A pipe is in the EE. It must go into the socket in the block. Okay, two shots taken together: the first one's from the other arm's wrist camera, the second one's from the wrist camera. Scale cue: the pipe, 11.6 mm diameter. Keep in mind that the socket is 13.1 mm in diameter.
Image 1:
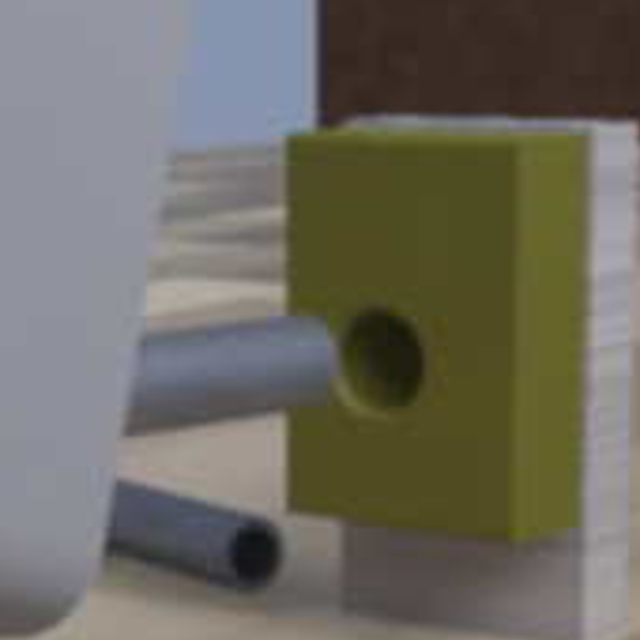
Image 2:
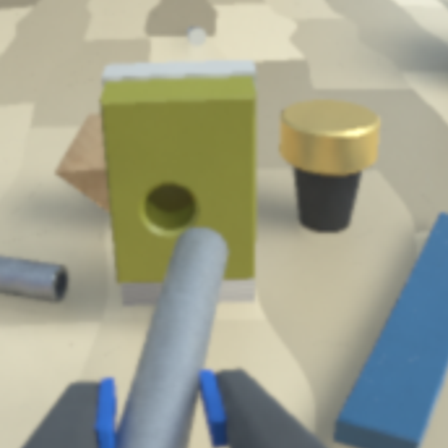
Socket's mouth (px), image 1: (376, 362)
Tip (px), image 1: (303, 361)
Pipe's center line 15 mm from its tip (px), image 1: (215, 374)
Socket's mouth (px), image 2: (169, 209)
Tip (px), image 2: (201, 250)
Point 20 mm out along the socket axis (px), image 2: (167, 249)
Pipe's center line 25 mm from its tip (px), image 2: (184, 316)
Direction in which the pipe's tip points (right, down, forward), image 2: [0.12, -0.56, 0.82]
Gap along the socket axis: 28 mm
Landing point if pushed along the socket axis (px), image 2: (199, 195)
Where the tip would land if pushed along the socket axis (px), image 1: (426, 337)
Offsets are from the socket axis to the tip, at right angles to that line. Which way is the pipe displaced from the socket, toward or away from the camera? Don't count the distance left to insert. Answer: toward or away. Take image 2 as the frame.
toward
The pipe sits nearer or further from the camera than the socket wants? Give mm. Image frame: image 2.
Nearer, 4 mm.
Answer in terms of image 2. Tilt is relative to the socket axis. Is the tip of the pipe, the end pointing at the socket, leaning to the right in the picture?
Yes
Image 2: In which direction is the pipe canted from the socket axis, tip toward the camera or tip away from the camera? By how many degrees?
0.6° toward
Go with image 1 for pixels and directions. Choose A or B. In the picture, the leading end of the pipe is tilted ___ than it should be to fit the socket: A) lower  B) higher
A
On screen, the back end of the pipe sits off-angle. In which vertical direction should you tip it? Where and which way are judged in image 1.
Down
